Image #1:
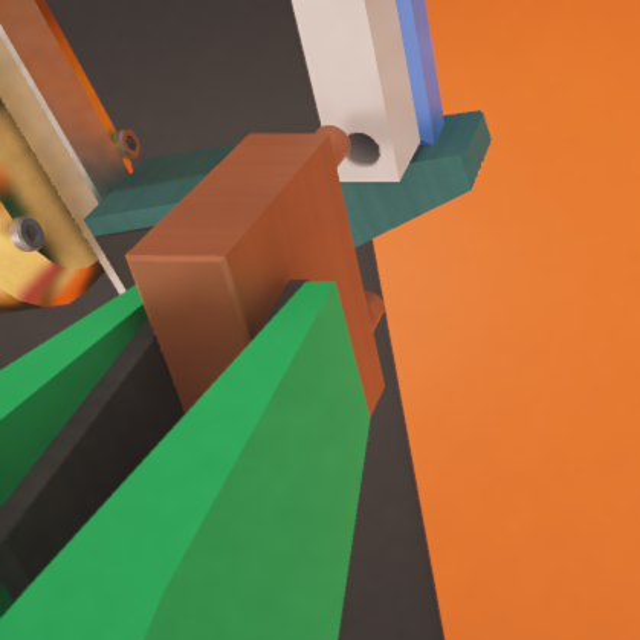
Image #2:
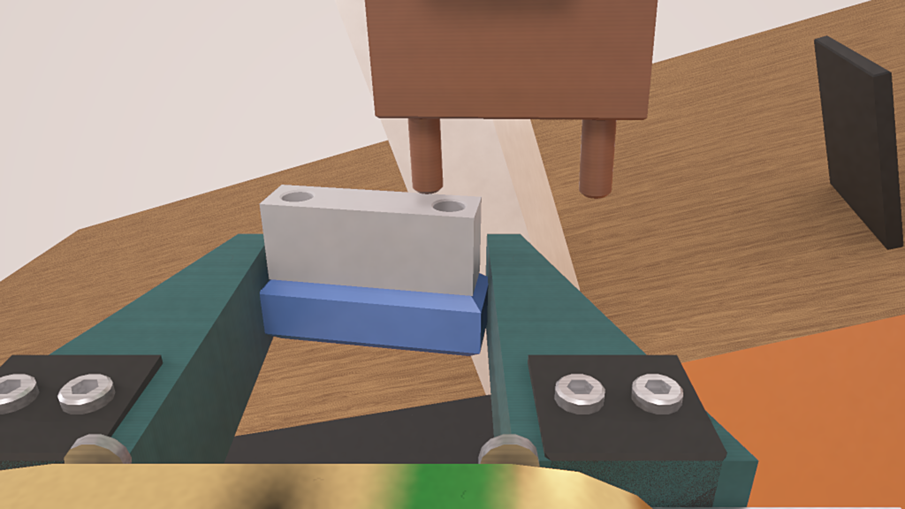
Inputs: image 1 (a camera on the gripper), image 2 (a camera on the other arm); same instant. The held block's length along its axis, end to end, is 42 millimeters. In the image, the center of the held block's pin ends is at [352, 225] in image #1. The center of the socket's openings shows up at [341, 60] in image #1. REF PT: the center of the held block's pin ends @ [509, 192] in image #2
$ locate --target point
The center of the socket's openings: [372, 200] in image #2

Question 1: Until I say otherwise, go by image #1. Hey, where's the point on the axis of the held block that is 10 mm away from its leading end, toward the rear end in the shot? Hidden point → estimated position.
[328, 261]
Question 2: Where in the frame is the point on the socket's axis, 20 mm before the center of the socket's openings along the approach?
[288, 126]
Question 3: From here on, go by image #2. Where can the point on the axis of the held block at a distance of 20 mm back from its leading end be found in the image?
[509, 48]
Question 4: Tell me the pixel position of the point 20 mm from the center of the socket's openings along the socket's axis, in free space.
[365, 66]
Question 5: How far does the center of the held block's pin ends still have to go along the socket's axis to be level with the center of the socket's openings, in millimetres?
3.4 mm
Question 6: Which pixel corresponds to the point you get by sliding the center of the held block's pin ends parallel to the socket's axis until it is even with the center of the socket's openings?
[508, 214]
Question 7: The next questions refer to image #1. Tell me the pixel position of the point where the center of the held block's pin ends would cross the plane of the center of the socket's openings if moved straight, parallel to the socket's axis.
[359, 213]
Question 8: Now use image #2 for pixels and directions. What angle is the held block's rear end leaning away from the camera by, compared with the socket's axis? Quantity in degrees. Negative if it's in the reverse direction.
-1
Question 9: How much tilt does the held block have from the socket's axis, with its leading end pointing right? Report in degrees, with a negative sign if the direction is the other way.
2
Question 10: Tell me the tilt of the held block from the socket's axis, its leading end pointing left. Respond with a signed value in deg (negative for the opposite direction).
-2
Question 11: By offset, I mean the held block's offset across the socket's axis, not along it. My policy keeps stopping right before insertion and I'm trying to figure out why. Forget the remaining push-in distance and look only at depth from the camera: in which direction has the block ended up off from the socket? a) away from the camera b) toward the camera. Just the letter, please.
b
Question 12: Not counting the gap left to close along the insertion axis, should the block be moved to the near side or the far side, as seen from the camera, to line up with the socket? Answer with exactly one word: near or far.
far
